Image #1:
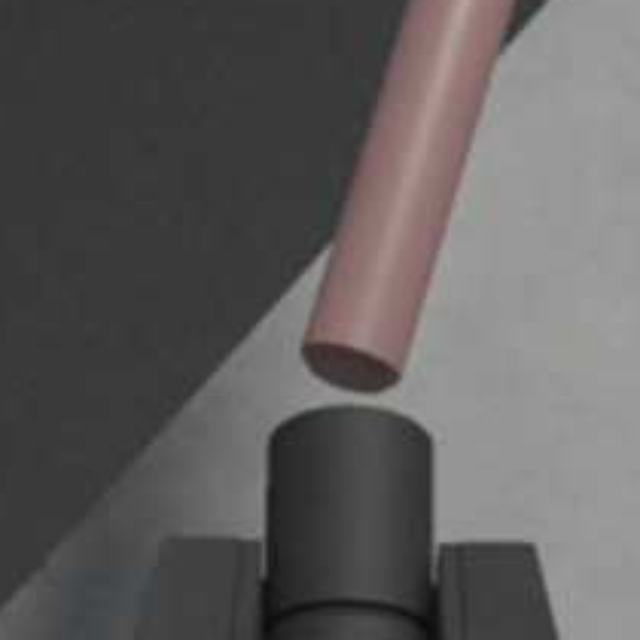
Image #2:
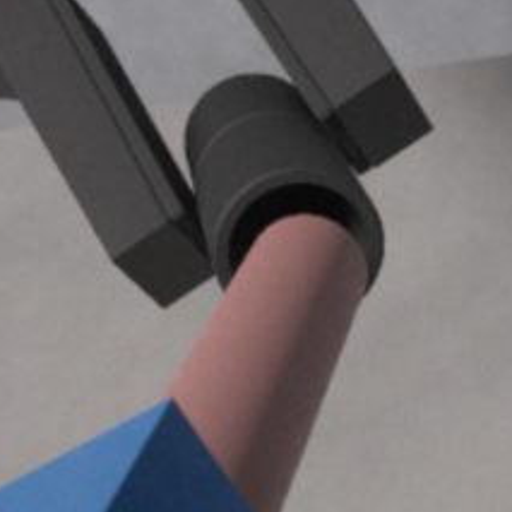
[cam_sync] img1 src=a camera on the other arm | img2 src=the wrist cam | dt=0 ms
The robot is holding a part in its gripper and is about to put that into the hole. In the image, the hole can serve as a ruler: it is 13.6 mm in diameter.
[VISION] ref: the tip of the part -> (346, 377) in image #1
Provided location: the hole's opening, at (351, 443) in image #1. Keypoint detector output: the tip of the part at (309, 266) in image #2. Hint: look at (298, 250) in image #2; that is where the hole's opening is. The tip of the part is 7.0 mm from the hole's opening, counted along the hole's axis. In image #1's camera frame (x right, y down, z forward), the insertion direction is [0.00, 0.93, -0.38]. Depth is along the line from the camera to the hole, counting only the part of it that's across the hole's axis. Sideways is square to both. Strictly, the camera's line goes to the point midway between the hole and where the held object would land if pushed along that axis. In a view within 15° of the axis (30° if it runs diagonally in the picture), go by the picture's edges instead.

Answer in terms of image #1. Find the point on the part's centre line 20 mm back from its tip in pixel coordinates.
(400, 200)
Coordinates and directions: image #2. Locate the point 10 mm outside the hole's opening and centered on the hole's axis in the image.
(314, 287)
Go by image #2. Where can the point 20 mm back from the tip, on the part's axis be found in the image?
(267, 354)
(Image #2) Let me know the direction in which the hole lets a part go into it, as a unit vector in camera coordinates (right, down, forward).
[0.00, -0.33, 0.94]
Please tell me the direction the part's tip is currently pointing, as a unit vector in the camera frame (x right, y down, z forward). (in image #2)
[0.31, -0.33, 0.89]
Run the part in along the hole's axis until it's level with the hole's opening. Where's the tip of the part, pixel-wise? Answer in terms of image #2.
(299, 241)
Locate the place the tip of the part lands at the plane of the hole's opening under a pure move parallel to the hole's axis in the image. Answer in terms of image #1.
(345, 439)
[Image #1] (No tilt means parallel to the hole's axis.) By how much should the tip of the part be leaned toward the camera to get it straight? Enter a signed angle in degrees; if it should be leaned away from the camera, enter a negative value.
10°
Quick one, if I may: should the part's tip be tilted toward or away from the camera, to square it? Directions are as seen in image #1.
Toward
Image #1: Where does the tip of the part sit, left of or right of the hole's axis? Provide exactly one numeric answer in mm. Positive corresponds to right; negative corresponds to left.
-0.5
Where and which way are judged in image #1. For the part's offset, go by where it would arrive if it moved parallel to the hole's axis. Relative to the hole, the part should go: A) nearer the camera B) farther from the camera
B
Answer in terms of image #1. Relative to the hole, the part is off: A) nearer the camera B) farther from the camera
A
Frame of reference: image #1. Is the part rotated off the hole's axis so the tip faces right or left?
left
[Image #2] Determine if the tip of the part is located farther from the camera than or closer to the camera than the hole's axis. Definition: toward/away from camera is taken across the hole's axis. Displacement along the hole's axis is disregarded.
closer
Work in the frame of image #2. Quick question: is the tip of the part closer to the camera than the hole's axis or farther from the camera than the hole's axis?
closer
